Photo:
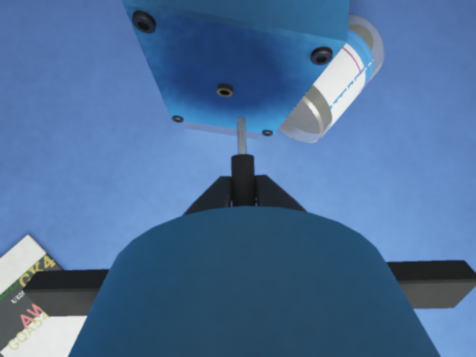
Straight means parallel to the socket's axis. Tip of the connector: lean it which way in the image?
Right

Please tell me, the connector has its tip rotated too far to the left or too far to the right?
Too far to the left.

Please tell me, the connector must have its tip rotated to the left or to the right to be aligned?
To the right.

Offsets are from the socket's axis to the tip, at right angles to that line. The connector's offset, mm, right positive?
8.6 mm

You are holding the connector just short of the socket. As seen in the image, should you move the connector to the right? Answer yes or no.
No

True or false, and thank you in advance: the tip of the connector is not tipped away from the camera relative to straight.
False

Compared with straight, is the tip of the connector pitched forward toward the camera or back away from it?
The tip is pitched back away from the camera.

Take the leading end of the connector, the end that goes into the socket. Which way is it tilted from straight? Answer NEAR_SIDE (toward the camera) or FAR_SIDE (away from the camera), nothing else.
FAR_SIDE
